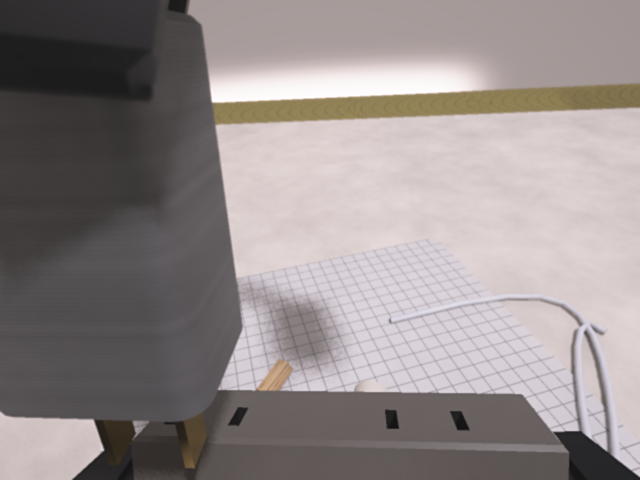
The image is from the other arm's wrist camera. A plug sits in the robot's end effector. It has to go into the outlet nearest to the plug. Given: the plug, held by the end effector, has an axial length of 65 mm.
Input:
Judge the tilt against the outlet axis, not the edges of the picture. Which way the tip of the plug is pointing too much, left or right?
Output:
It points too much to the right.
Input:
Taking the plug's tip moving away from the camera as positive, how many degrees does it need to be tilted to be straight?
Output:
-17°
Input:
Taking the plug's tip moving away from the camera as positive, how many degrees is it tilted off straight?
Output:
17°
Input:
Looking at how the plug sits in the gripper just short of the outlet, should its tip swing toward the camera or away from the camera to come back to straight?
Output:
Its tip should swing 17° toward the camera.
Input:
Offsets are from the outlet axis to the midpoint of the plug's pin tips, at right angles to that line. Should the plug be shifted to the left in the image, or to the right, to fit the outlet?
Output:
It should be shifted to the right.
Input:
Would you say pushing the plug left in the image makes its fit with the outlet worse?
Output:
Yes
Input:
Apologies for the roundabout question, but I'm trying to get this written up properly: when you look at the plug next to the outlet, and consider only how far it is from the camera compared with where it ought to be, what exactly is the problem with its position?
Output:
It's too close to the camera
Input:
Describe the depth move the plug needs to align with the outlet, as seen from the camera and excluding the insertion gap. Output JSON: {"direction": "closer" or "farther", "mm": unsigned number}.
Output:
{"direction": "farther", "mm": 11}
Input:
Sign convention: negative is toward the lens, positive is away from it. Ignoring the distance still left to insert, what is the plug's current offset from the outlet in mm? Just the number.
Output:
-11
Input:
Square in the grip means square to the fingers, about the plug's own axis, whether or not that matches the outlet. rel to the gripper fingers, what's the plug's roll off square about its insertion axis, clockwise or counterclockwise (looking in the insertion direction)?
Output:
clockwise
